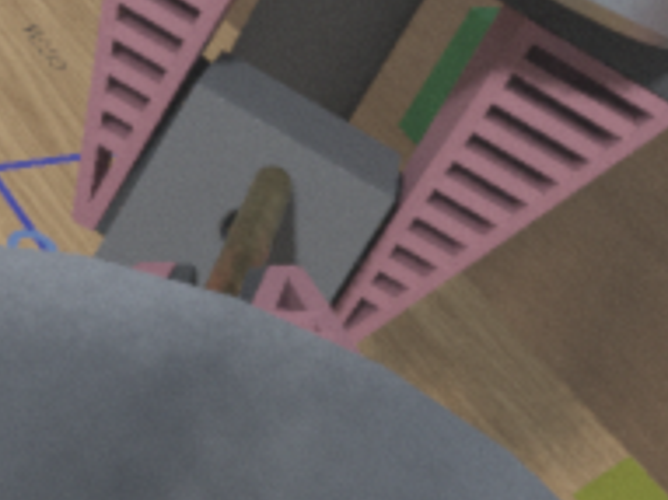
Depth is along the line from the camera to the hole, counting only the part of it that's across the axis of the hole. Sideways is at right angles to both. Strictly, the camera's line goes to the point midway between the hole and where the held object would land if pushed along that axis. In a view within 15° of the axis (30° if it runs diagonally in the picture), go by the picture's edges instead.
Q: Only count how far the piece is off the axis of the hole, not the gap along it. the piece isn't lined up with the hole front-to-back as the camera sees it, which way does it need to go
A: back, away from the camera

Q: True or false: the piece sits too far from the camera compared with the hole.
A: False

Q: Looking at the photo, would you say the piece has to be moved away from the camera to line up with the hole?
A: Yes
